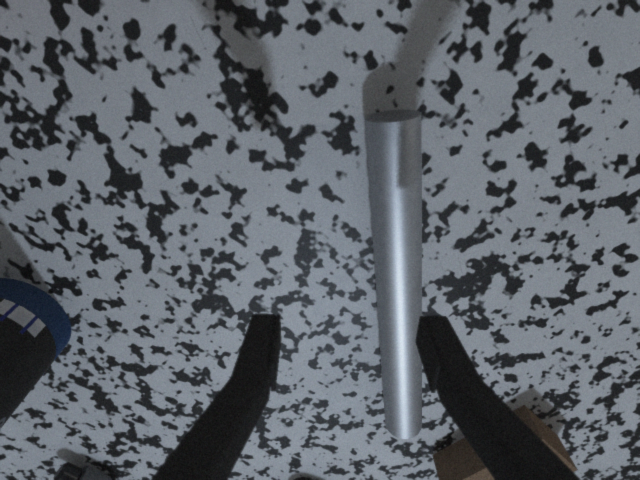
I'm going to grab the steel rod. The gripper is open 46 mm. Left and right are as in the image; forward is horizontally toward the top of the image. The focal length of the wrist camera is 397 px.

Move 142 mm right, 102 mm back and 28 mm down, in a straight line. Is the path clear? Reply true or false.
true

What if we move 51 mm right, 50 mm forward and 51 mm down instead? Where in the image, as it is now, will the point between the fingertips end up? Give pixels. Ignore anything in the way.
[474, 141]

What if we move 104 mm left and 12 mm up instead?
[14, 355]

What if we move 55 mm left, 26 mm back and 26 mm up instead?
[174, 448]

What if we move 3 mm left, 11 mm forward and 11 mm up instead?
[342, 325]
